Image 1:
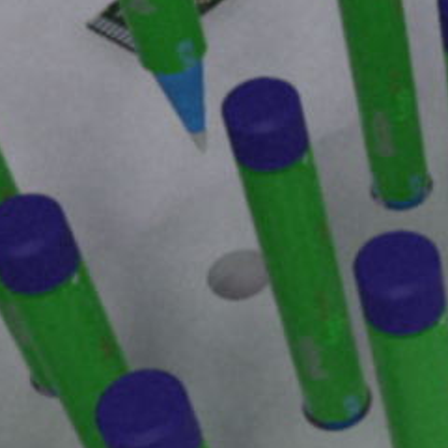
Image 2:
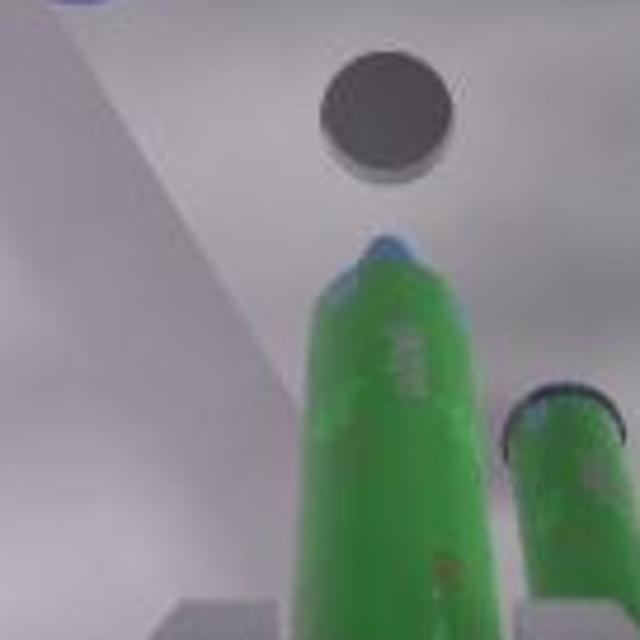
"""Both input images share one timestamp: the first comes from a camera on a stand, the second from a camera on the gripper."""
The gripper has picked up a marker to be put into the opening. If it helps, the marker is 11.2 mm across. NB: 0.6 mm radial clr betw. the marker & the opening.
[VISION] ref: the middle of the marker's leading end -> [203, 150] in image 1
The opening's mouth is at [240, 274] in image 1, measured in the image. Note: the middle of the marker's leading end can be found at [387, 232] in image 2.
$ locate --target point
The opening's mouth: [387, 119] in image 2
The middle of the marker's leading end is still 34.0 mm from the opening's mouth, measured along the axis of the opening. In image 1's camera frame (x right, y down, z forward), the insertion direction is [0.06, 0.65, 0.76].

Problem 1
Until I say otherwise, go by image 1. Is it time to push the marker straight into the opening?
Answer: Yes. It's lined up and straight, so guide it straight in.
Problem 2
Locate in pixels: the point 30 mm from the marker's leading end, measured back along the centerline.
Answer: [163, 20]
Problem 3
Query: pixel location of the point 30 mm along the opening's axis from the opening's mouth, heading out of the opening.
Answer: [206, 166]
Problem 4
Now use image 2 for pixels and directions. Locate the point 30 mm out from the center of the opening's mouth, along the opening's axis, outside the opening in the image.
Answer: [387, 219]
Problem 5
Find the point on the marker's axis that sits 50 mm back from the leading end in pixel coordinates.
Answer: [391, 493]
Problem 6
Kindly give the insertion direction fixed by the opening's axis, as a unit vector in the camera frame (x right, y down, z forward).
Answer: [0.00, -0.52, 0.85]
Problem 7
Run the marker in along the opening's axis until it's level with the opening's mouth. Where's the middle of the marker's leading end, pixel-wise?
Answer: [387, 117]
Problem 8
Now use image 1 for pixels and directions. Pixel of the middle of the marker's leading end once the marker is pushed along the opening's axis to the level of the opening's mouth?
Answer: [241, 274]
